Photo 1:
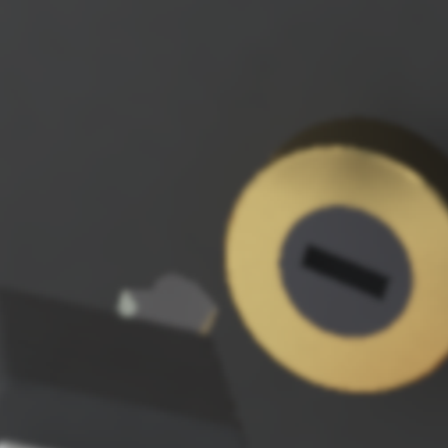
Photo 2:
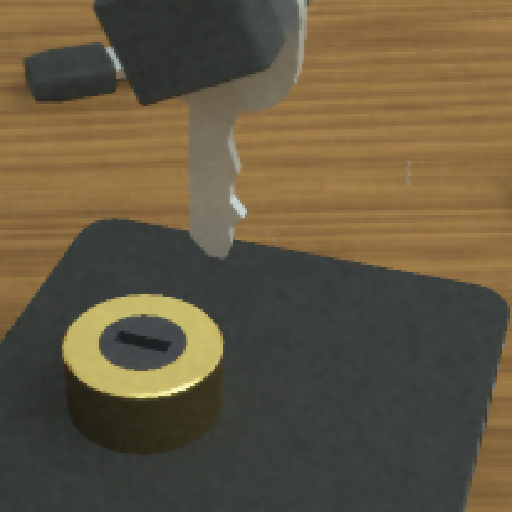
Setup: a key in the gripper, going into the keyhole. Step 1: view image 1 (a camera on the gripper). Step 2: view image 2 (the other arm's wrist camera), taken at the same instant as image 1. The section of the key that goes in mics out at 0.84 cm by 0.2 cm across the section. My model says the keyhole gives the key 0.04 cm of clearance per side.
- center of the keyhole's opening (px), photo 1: (345, 271)
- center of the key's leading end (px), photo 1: (181, 287)
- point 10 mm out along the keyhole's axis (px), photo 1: (327, 305)
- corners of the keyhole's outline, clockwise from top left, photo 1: (307, 242), (390, 277), (383, 301), (300, 266)
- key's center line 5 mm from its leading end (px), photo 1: (167, 305)
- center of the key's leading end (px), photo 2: (218, 253)
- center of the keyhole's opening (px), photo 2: (142, 342)
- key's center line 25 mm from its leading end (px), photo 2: (221, 102)
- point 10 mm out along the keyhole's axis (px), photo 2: (140, 293)
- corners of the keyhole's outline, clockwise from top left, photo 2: (119, 331), (171, 342), (166, 353), (113, 341)
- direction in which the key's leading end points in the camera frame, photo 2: [0.04, 0.75, 0.66]
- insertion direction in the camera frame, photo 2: [0.04, 0.75, 0.66]
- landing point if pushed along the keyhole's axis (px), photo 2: (217, 359)
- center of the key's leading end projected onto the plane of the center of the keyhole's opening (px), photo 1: (231, 221)
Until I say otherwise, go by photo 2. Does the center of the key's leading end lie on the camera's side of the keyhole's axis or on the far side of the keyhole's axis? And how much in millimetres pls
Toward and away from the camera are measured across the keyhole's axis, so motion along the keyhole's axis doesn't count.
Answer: camera's side, 5 mm
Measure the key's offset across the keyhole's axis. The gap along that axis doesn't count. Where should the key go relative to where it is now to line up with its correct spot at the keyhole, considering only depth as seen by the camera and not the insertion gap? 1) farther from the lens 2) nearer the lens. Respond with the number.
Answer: 1
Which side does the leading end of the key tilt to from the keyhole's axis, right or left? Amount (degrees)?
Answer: 0.0 degrees
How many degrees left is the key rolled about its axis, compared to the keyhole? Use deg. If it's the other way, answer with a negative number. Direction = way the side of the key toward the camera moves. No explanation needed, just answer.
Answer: 0.0
